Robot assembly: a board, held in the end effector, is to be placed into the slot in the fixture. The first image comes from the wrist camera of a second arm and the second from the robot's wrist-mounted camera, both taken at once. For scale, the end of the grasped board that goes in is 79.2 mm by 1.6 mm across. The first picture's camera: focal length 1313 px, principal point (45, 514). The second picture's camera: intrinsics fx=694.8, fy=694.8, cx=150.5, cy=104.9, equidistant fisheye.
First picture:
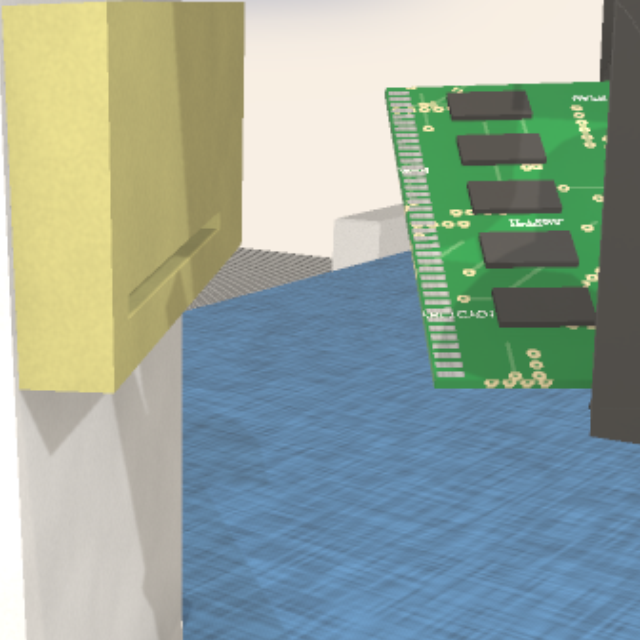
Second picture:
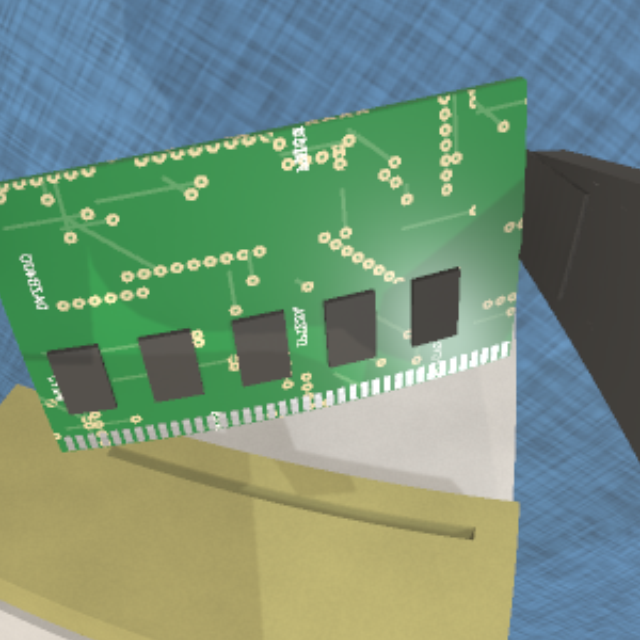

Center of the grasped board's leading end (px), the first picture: (406, 219)

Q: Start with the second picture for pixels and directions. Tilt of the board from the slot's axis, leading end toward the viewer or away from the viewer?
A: Toward

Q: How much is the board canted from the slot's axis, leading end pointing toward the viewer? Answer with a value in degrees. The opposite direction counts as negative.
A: 2
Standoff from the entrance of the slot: 35.7 mm

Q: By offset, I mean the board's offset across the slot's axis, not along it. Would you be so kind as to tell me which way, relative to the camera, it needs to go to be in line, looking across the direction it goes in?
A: Away from the camera

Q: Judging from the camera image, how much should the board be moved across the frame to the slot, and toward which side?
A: 1.2 mm toward the right

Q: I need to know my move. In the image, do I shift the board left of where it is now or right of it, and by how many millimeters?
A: Right of it, 1.2 mm
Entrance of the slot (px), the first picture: (181, 256)

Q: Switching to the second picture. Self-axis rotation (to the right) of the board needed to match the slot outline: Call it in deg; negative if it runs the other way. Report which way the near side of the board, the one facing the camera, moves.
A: -26
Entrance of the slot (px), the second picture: (286, 498)

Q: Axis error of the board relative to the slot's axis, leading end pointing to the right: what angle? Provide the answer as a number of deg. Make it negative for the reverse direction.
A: 9
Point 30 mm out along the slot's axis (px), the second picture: (299, 408)
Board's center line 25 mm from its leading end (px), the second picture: (278, 297)
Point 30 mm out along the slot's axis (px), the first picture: (367, 258)
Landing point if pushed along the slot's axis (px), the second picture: (277, 521)
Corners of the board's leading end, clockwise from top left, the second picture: (72, 445), (496, 354), (500, 359), (71, 451)
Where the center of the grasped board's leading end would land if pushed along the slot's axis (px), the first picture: (182, 218)
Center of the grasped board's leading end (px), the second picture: (292, 411)
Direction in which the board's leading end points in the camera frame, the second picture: [0.19, 0.92, 0.34]
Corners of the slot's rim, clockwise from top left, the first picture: (128, 294), (219, 210), (219, 229), (128, 319)
